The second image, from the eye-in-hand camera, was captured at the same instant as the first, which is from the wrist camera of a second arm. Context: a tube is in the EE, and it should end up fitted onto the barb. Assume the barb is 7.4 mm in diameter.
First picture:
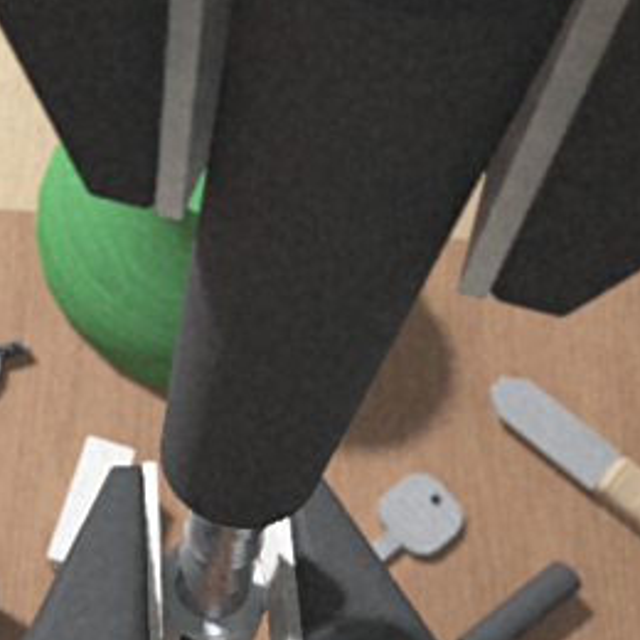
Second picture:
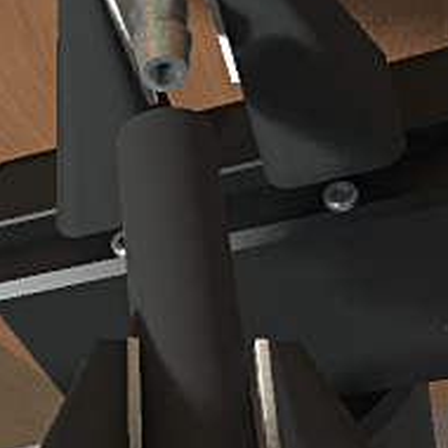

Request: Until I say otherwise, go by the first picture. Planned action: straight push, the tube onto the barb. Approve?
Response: Not yet. Swing the tube's rear end 2° left and 6° away from the camera, pivoting on its leading end. Move the tube 3 mm away from the camera. Then push it straight on.
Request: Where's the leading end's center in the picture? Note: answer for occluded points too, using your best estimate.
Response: [240, 455]
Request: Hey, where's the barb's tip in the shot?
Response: [240, 470]
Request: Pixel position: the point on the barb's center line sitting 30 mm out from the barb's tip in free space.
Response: [313, 182]
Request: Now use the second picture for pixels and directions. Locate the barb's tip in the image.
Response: [164, 74]
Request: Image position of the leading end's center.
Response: [165, 137]
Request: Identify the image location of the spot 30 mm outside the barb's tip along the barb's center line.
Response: [179, 279]
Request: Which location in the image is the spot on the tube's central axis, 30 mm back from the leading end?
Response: [190, 366]
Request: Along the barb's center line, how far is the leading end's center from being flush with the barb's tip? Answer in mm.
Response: 7 mm
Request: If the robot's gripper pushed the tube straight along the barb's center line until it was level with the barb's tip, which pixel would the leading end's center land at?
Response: [162, 94]
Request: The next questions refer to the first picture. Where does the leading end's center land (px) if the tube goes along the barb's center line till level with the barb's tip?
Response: [228, 503]
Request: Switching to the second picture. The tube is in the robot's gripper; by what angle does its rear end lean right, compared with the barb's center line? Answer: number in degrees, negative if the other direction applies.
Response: 2
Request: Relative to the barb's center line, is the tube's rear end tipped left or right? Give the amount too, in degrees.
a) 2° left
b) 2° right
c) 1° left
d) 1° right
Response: b
